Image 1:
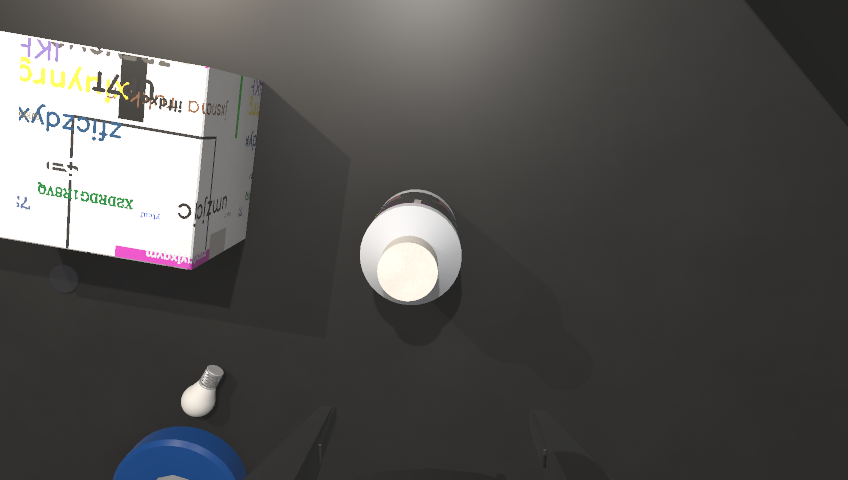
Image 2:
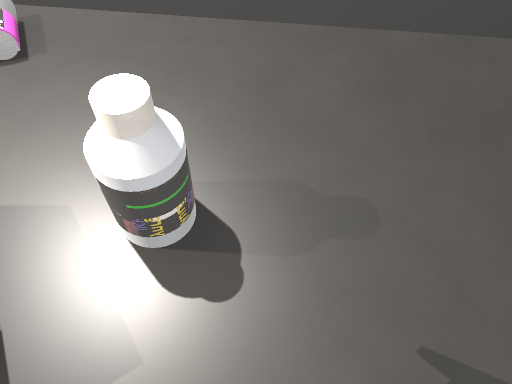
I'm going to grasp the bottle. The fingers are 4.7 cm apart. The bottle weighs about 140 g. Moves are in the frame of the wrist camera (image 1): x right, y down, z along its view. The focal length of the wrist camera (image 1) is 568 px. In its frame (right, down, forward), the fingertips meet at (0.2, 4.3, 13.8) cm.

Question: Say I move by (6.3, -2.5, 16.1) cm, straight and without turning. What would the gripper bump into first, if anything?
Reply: Nothing

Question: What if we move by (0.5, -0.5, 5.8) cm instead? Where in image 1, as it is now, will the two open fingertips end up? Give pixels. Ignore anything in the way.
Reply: (377, 347) and (513, 349)
